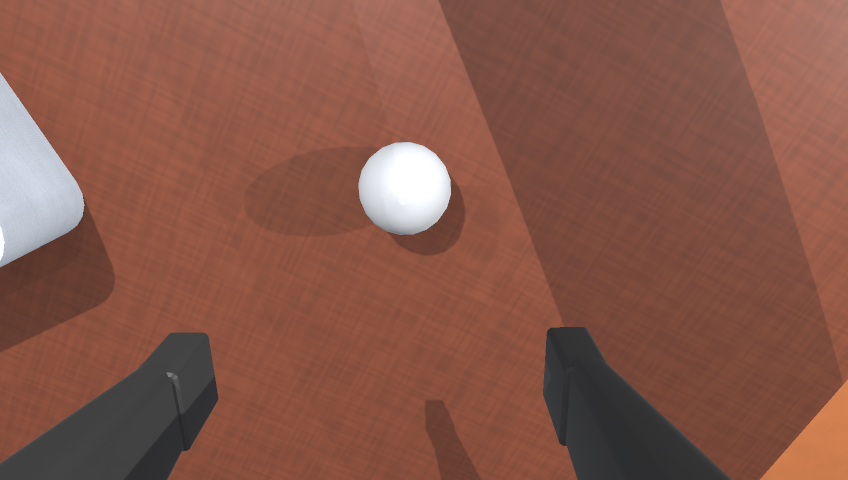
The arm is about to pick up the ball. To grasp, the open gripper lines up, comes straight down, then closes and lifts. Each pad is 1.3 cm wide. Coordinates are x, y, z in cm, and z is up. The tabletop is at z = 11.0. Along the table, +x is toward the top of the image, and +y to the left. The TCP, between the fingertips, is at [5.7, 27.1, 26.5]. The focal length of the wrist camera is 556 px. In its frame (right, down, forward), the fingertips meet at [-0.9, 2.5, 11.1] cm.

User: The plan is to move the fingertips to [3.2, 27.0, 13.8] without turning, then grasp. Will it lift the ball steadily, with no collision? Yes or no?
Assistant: No
